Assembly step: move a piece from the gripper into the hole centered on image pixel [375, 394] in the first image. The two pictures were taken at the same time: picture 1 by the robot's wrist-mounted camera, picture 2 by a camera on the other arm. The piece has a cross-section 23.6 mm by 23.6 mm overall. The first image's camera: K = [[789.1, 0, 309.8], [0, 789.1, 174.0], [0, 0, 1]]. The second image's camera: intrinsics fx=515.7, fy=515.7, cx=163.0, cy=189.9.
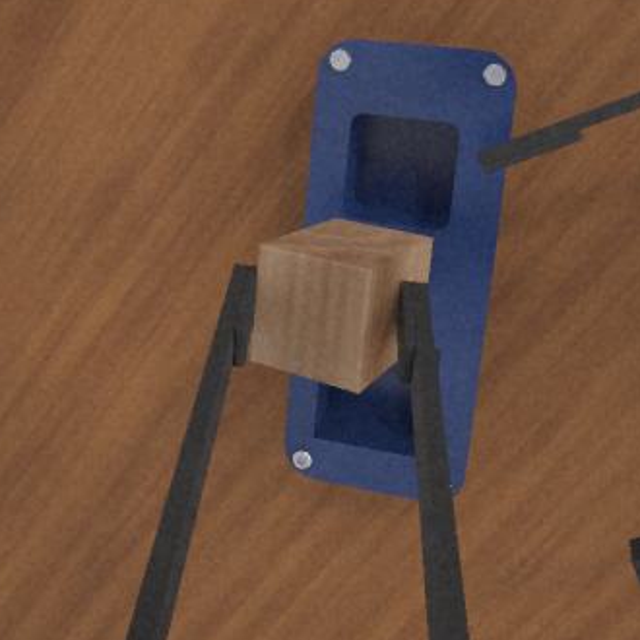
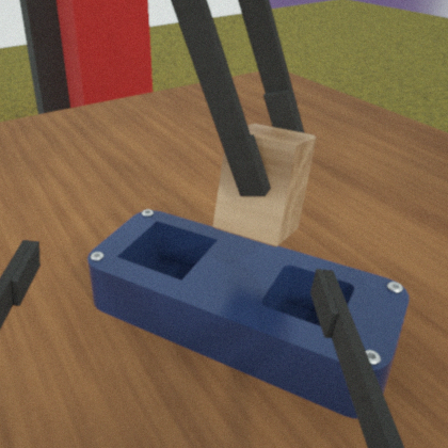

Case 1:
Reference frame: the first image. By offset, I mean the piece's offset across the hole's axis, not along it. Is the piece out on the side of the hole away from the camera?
No
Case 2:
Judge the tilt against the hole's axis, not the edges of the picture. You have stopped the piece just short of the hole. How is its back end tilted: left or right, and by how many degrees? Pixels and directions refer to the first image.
Left, 15°
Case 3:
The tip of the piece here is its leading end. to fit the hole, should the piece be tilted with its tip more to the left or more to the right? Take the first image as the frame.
left
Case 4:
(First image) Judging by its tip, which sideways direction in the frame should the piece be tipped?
Left
